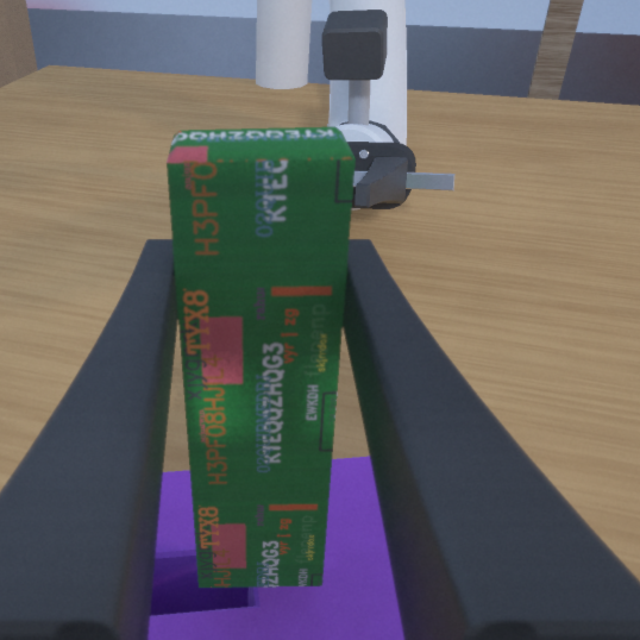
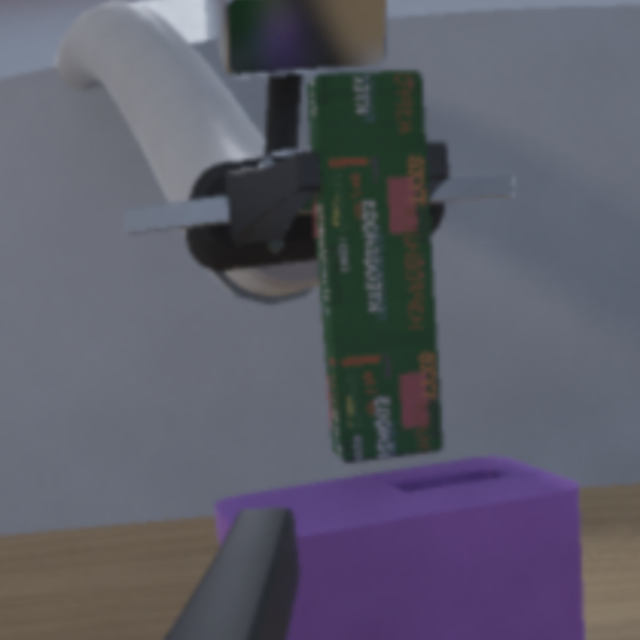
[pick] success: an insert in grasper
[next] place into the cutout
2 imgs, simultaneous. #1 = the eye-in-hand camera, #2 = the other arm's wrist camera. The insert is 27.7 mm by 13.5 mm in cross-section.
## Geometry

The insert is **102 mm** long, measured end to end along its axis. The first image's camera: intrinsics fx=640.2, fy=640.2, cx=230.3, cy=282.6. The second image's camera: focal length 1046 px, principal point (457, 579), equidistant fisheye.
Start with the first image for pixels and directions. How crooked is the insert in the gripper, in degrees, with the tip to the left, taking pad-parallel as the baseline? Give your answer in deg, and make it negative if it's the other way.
-1

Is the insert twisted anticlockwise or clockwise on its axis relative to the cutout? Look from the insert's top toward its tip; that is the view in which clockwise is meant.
clockwise

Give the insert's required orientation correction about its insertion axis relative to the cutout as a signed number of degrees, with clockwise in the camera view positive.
-5°

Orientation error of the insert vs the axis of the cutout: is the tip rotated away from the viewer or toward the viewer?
toward

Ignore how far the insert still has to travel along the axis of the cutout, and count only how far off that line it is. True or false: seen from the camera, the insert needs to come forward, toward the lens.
False
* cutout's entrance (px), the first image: (192, 580)
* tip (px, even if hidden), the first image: (259, 563)
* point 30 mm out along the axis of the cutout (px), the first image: (187, 498)
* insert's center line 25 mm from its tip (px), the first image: (259, 488)
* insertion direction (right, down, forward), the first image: [0.01, 0.85, 0.53]
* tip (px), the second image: (387, 453)
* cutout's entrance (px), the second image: (448, 478)
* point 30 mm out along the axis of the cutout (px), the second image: (440, 370)
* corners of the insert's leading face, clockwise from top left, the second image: (338, 455), (427, 444), (438, 452), (346, 463)
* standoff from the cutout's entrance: 8.9 mm
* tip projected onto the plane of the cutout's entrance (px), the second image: (390, 485)
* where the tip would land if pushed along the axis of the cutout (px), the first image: (258, 586)

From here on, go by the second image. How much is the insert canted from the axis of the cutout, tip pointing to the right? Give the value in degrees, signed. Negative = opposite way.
-1

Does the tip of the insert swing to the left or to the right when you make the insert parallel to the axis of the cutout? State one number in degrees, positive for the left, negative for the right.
-1
